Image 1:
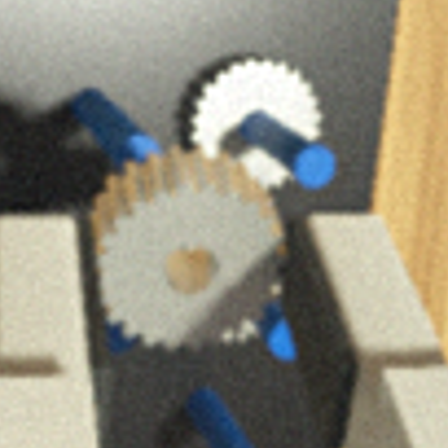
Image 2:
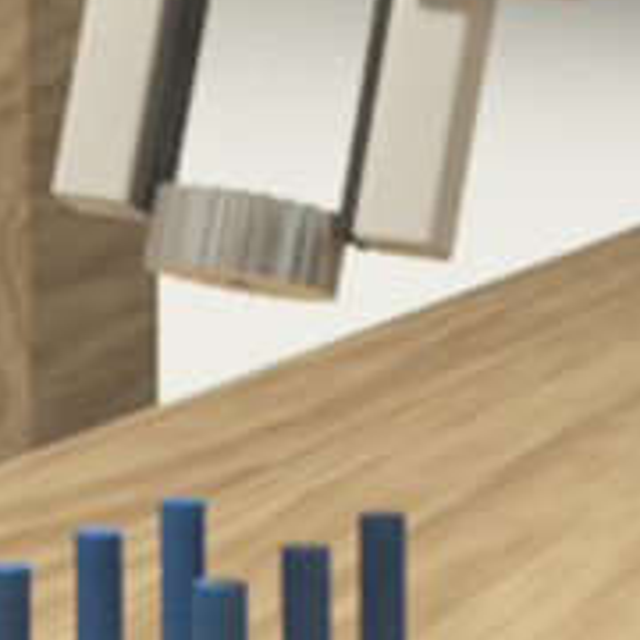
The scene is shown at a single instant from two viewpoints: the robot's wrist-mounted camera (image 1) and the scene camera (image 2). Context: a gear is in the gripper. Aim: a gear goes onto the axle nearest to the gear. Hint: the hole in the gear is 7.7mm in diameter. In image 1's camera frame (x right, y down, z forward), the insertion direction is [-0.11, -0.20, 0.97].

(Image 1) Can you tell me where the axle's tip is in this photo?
[138, 156]
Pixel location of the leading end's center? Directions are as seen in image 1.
[180, 228]
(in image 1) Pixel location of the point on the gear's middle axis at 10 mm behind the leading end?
[189, 266]
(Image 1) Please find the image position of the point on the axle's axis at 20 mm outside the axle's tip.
[165, 185]
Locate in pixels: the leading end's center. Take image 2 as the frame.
[240, 283]
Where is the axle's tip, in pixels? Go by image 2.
[221, 583]
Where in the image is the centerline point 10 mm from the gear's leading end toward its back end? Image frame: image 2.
[253, 211]
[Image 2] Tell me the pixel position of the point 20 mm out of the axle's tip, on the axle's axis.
[219, 438]
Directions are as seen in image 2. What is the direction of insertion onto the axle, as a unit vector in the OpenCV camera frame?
[0.01, 1.00, 0.05]
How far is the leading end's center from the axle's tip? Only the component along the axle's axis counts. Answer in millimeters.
41.4 mm
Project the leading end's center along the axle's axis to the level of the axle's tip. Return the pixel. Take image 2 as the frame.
[242, 583]
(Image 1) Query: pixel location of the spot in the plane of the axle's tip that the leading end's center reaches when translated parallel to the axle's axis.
[121, 161]
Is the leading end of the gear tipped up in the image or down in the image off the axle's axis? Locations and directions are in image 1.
up
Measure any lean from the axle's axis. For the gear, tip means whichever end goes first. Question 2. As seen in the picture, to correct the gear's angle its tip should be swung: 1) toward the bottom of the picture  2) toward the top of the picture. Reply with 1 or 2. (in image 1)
1
